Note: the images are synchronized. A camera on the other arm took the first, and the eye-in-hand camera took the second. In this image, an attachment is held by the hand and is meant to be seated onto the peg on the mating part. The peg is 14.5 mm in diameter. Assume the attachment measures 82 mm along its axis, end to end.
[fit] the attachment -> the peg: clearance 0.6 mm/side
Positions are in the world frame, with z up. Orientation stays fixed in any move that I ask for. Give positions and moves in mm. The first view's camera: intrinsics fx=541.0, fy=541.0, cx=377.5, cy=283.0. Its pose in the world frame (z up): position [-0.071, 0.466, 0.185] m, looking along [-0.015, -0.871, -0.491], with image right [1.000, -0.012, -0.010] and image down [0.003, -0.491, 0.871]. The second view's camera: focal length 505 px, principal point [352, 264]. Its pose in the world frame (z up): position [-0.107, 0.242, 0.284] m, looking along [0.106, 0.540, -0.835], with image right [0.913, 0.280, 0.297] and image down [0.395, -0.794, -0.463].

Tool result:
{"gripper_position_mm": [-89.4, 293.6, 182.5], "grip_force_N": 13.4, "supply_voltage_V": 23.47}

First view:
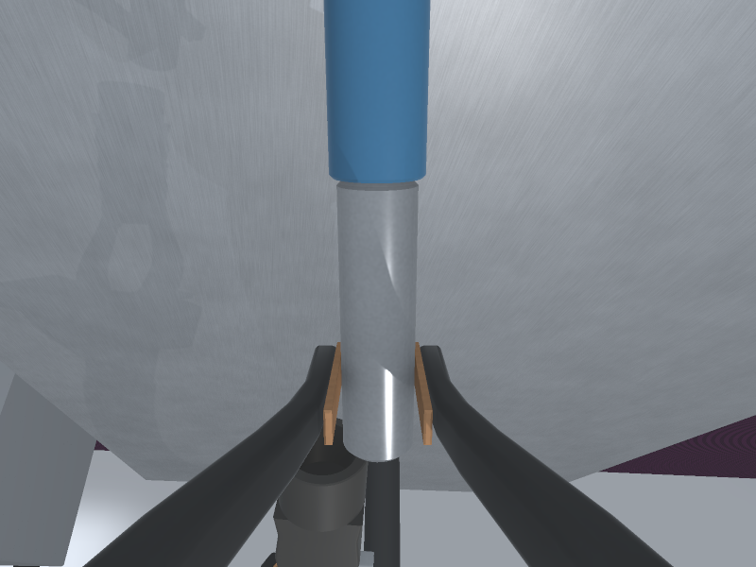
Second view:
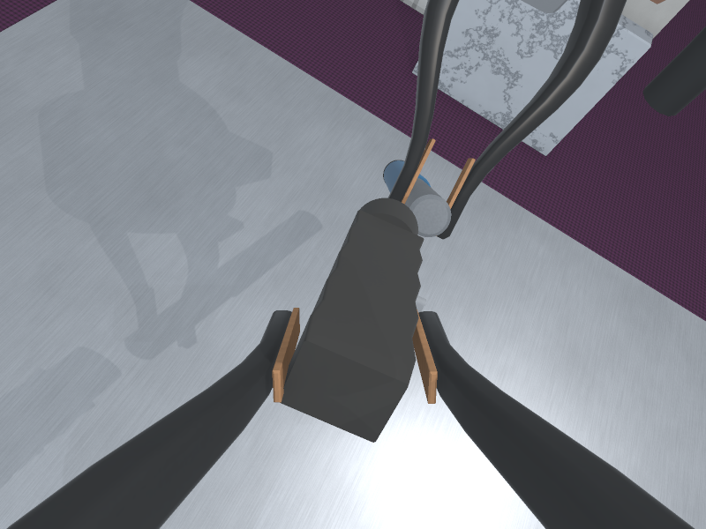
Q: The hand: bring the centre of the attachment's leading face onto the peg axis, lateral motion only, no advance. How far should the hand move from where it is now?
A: [12.7, 5.8, 6.4]
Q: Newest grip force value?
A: 13.4 N
